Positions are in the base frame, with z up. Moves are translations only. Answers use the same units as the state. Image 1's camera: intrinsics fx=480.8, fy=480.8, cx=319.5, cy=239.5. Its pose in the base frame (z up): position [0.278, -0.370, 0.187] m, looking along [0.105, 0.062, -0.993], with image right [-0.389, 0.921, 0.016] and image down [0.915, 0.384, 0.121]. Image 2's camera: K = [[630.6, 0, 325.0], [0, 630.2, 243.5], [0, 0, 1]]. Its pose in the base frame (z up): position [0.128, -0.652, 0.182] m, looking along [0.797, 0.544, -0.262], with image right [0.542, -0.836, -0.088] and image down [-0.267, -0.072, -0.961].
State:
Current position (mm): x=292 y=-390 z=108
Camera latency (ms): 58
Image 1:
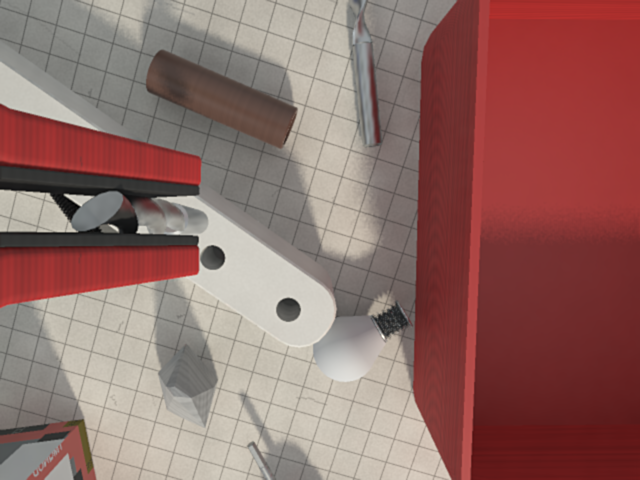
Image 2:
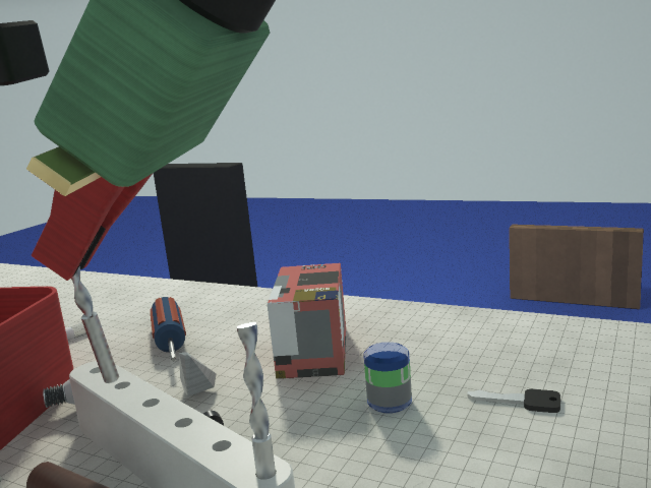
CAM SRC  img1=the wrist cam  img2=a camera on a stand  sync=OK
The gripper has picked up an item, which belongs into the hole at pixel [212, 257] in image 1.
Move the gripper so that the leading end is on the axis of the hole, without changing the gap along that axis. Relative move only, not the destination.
x=10 y=7 z=0
